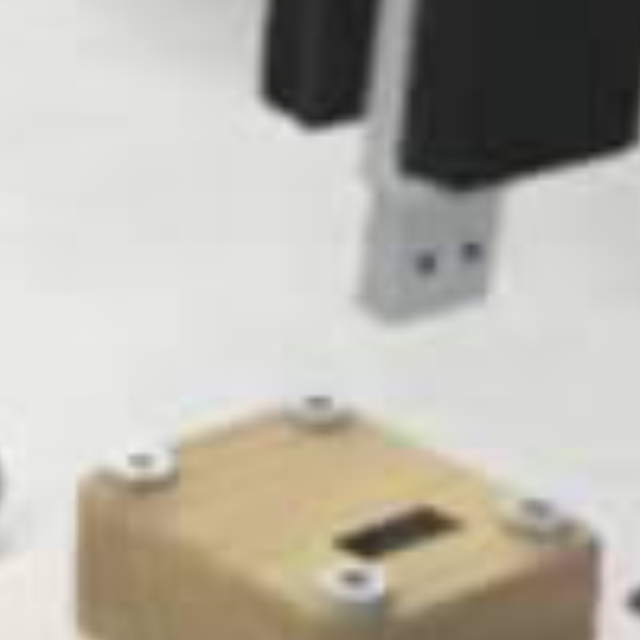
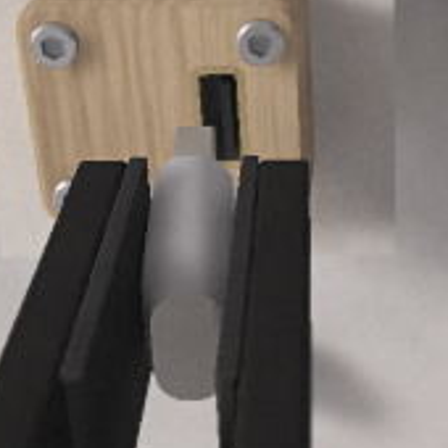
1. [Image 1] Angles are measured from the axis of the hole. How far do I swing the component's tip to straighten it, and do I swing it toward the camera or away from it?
5°, toward the camera
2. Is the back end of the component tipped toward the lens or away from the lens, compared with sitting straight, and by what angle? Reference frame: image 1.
Toward the lens, 5°
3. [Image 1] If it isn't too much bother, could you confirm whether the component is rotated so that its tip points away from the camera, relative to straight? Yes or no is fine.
Yes
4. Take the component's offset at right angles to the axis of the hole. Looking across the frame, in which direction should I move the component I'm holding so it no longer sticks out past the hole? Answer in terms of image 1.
To the left.
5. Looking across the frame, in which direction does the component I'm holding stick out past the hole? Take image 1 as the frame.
To the right.
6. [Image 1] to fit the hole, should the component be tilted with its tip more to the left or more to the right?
right
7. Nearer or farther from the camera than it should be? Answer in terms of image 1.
farther
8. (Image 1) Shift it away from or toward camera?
Toward
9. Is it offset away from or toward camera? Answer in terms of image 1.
Away
